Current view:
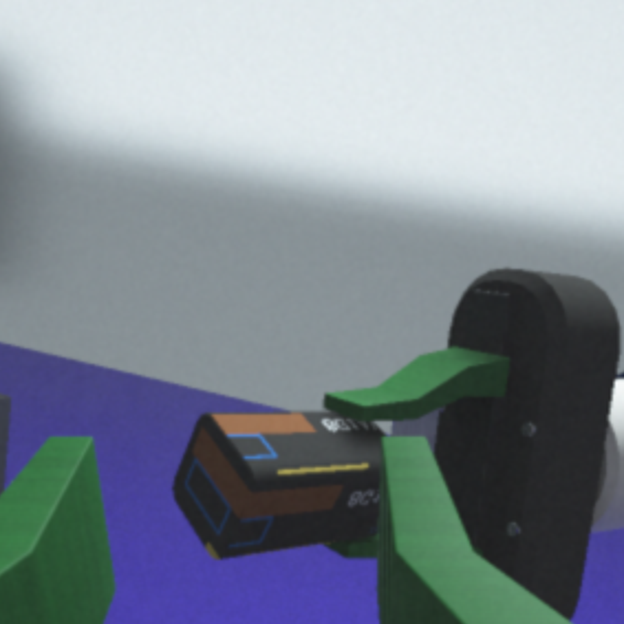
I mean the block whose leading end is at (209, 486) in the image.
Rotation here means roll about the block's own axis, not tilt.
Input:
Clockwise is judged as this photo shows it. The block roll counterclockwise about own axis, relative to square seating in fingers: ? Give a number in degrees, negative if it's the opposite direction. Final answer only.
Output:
-25
